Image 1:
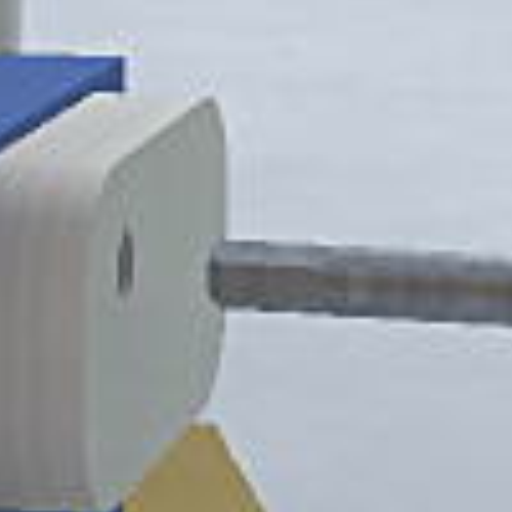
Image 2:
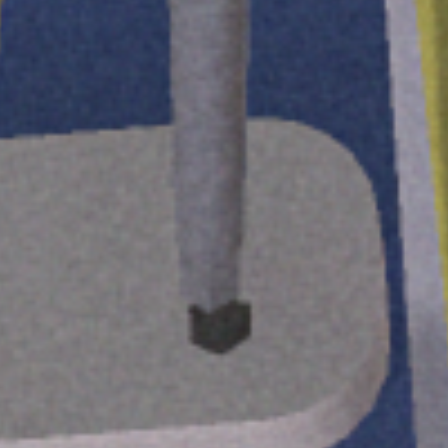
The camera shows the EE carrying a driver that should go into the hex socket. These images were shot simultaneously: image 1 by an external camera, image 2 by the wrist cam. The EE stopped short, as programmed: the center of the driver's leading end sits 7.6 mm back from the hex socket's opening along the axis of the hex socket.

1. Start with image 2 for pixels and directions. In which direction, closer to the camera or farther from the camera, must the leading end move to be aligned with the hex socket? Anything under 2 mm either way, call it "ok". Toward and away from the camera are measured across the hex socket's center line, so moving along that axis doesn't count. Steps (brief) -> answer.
Image 2: leading end at [209, 282], hex socket at [219, 321]
Image 1: leading end at [215, 273], hex socket at [126, 266]
Let g be the gap along the axis, d the offset away from image 2's camera, and s the offset to the right in image 2
s ≈ 0.0 mm
In image 2 it looks 3.5 mm out along the axis: 0.42 g + 0.91 d = 3.5
In image 1 it looks 7.5 mm out along the axis: 0.98 g + 0.09 d - 0.2 s = 7.5
Solving: g = 7.6 mm, d = 0.3 mm
Answer: ok
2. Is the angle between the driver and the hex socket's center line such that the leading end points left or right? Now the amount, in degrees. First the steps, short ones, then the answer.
Leading end at [209, 282]
30 mm back along its center line: [209, 122]
If it were straight, that would be at [169, 121]
The difference has a component of 38.1 px right
At about 12.52 px/mm, that's 38.1 / 12.52 = 3.0 mm
Its back end leans asin(3.0 / 30) = 6° that way, so its leading end points left
Answer: 6 degrees left
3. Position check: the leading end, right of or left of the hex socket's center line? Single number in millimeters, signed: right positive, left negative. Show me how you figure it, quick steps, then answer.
Leading end at [209, 282], hex socket at [219, 321]
Gap along the axis ≈ 7.6 mm
Pushed straight in, it lands at [218, 318]
Its miss has a component of 0.1 px left
Scale that way ≈ 11.07 px/mm
Offset = 0.1 / 11.07 = 0.0 mm
Answer: 0.0
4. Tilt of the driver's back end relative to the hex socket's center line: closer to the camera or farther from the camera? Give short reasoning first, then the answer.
If it were straight, the driver would be seen about 26° from end-on
It's seen about 25° from end-on
Its back end leans 26 - 25 = 1° closer to the camera, so its leading end points farther from the camera
Answer: closer
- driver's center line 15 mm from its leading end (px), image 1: [387, 283]
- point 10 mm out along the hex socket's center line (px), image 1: [242, 271]
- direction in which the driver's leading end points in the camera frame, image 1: [-0.98, -0.05, 0.17]
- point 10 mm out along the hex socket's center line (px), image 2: [207, 273]
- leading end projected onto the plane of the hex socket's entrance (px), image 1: [126, 269]
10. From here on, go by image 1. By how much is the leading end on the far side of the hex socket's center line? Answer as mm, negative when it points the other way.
0.1
